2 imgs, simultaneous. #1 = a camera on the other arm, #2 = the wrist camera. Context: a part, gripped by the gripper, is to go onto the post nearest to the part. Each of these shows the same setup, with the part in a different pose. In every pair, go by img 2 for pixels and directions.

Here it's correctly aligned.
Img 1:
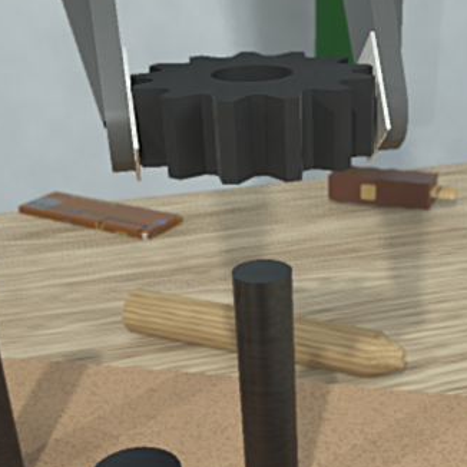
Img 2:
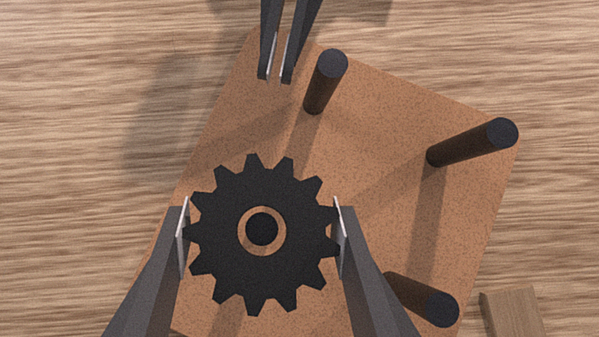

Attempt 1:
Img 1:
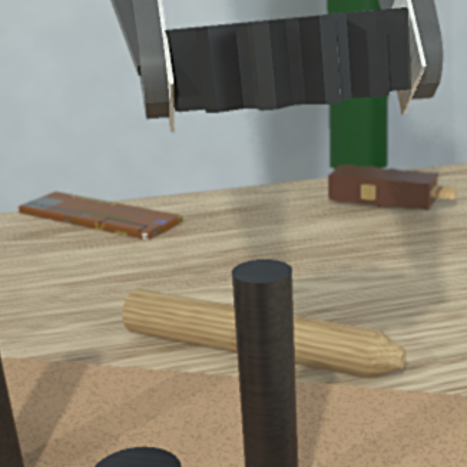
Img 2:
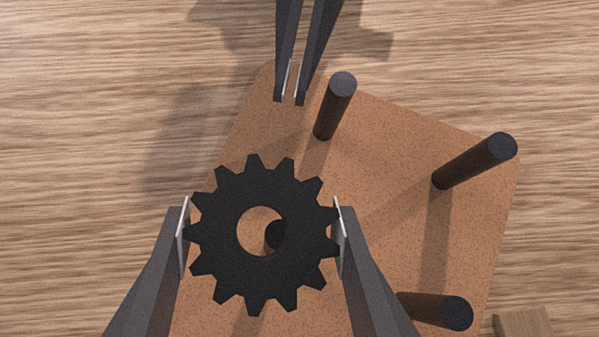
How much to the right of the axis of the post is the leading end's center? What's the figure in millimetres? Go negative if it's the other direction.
-7
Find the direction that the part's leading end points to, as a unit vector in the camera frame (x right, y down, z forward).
[-0.03, 0.17, 0.98]

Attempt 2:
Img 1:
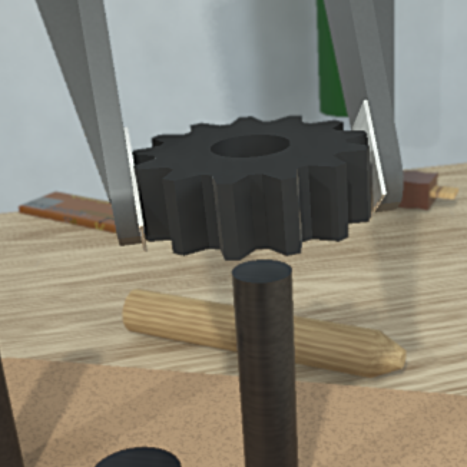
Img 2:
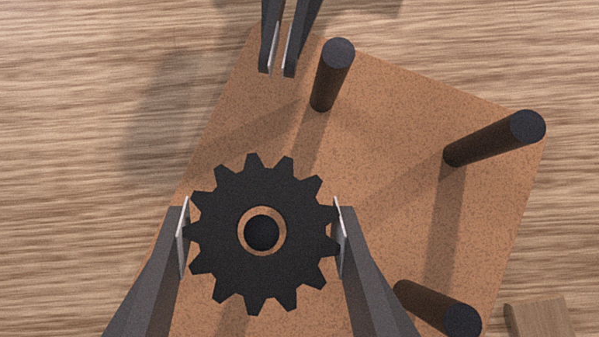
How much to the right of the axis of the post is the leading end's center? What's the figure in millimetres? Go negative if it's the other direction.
1
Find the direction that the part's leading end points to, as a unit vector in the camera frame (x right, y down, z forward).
[0.00, 0.20, 0.98]

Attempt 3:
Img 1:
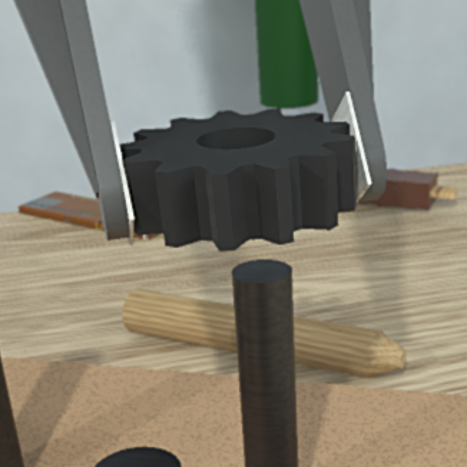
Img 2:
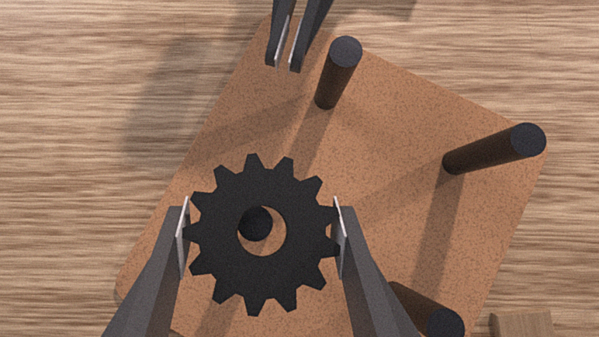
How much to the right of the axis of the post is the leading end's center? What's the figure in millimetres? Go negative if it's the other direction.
3
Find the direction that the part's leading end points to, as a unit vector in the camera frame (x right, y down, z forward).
[0.00, 0.18, 0.98]

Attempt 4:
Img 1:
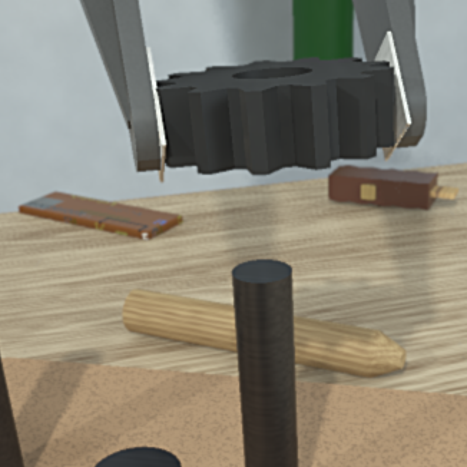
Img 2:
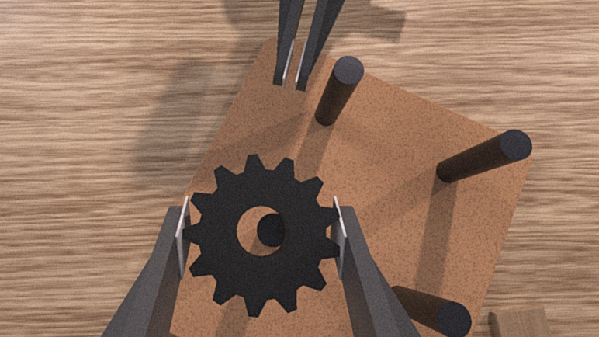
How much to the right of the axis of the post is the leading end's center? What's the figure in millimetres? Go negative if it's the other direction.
-4
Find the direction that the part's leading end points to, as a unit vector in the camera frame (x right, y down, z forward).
[-0.03, 0.16, 0.99]

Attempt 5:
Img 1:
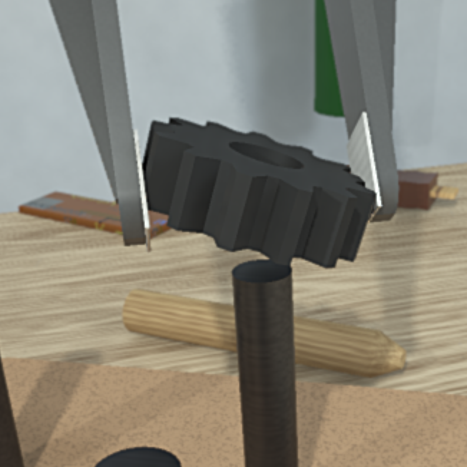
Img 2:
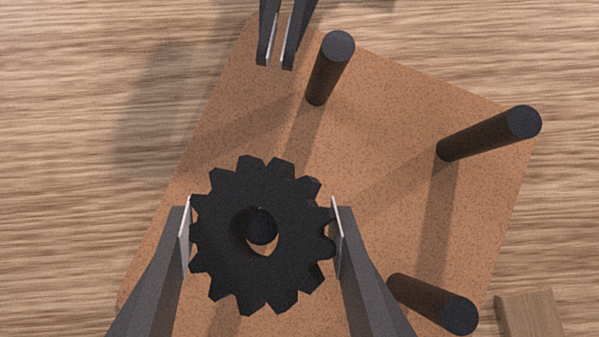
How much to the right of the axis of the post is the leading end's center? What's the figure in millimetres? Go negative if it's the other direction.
2
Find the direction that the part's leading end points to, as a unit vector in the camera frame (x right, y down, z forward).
[0.32, 0.15, 0.94]
